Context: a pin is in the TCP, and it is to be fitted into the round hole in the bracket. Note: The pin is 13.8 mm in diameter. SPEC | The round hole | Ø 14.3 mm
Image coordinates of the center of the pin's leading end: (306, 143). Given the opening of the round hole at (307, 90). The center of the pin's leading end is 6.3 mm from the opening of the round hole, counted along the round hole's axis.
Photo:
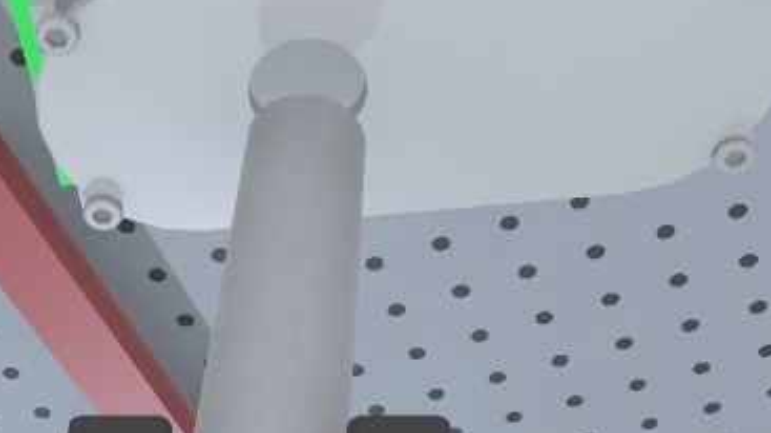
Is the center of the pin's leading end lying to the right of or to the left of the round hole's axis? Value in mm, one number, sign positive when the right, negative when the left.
-0.5
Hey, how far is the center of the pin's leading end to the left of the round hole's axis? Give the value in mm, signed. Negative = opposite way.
0.5
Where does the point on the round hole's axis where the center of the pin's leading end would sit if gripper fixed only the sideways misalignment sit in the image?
(309, 120)
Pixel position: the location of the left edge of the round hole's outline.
(248, 93)
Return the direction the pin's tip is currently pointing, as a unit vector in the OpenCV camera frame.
[0.10, -0.64, 0.76]
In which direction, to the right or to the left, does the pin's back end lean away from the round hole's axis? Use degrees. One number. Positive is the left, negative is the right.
6
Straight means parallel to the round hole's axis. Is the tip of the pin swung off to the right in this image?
Yes.
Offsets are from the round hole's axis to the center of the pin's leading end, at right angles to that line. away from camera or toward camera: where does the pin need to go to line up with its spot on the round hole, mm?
toward camera, 3.2 mm
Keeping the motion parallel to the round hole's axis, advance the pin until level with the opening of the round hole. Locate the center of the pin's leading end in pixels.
(304, 112)
